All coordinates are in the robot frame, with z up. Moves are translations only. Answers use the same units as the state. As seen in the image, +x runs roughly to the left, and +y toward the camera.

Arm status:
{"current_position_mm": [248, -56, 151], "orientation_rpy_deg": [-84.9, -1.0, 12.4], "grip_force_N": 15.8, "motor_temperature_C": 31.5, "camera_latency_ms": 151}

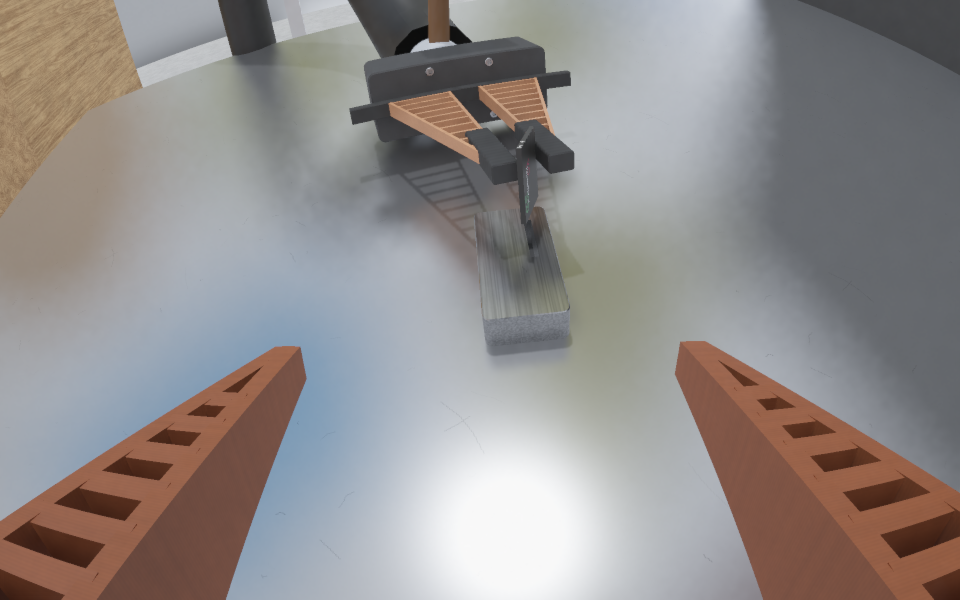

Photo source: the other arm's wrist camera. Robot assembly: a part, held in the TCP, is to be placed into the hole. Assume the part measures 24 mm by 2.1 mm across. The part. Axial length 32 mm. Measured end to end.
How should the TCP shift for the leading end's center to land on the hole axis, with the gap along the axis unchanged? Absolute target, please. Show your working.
Now at [248, -56, 151]
Move by [1, 6, 0]
x: 248 + 1 = 249
y: -56 + 6 = -50
z: 151 + 0 = 151
Answer: [249, -50, 151]
